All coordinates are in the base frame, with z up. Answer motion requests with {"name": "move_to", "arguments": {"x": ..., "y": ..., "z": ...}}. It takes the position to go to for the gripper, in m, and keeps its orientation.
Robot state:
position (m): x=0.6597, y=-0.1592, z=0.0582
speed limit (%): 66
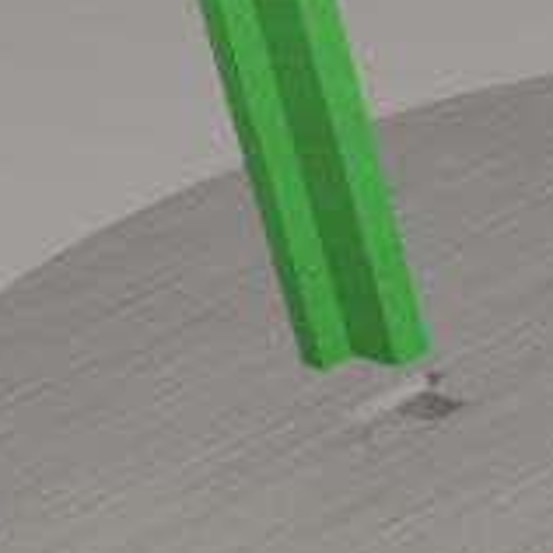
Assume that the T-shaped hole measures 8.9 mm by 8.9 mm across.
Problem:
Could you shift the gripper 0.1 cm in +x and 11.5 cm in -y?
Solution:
{"name": "move_to", "arguments": {"x": 0.6607, "y": -0.2742, "z": 0.0582}}
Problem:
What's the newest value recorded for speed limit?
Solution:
66%
